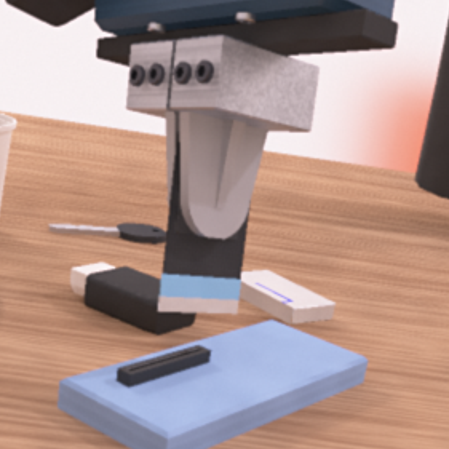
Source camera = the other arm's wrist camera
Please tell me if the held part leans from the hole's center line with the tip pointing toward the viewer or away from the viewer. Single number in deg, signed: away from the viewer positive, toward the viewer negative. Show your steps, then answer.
If it were straight, the held part would be seen about 71° from end-on
It's seen about 85° from end-on
Its top leans 85 - 71 = 14° away from the viewer, so its tip points toward the viewer
Answer: -14
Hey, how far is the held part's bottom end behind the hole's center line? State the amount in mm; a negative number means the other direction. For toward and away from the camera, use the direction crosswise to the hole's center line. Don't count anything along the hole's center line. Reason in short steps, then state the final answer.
Tip at [198, 312], hole at [166, 358]
Gap along the axis ≈ 14.2 mm
Pushed straight in, it lands at [192, 358]
Its miss has a component of 3.4 px away from the viewer
Scale that way ≈ 1.29 px/mm
Offset = 3.4 / 1.29 = 2.6 mm
Answer: 2.6
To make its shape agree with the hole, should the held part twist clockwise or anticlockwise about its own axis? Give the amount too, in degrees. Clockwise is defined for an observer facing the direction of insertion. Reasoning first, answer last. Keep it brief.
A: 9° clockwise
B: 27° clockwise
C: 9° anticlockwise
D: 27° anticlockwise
Across its tip, its midline runs from [160, 311] to [234, 313]
Matched to the hole, that would run from [165, 312] to [229, 312]
So it's rolled about 9° clockwise
Answer: C
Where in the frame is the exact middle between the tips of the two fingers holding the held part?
[205, 236]
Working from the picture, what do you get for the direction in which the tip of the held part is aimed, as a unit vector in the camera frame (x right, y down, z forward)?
[-0.12, 0.97, 0.21]
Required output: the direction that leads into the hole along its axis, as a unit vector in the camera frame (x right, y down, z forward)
[-0.14, 0.89, 0.43]
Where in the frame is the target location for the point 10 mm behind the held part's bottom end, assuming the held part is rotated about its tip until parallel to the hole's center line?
[203, 278]
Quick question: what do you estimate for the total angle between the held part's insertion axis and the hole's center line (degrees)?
13
